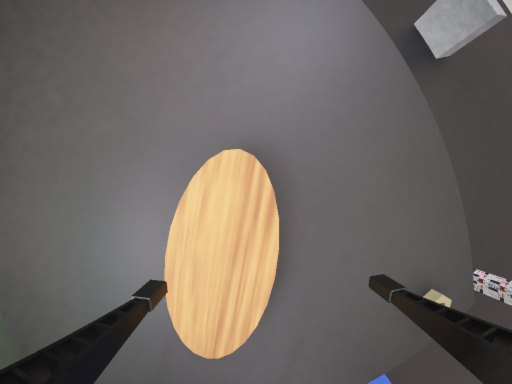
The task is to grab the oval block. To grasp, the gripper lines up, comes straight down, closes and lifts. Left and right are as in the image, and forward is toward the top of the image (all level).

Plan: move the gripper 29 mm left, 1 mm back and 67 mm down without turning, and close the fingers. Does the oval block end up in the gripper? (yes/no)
yes

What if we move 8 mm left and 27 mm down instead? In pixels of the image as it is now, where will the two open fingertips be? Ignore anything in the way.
[169, 270] and [339, 269]

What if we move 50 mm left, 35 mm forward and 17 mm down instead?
[103, 216] and [278, 219]

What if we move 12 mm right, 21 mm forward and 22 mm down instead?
[195, 241] and [371, 236]

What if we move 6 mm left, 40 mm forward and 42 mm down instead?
[177, 206] and [336, 206]

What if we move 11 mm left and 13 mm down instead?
[156, 277] and [342, 276]
